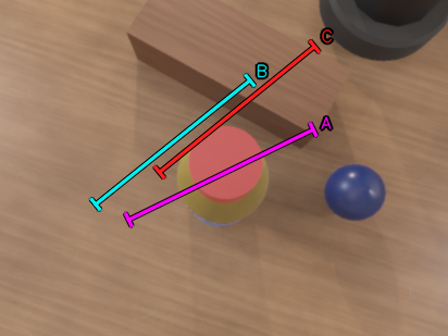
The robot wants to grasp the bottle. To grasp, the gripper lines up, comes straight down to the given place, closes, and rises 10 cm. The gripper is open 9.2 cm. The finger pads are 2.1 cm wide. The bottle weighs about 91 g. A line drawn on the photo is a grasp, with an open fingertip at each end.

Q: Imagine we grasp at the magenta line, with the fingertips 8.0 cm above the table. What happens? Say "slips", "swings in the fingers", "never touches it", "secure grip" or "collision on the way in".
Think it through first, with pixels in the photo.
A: Open fingertips: (128, 219) and (313, 129)
Way in: clear.
The fingers overlap it by 2.3 cm from their tips.
Width at the pads: 3.3 cm
Once gripped, the pads press on it about 30° from head-on.
Weight: about 91 g
Center of mass: (221, 185), 0.0 cm horizontally from the middle of where it's gripped
The pads can hold that.
Answer: secure grip
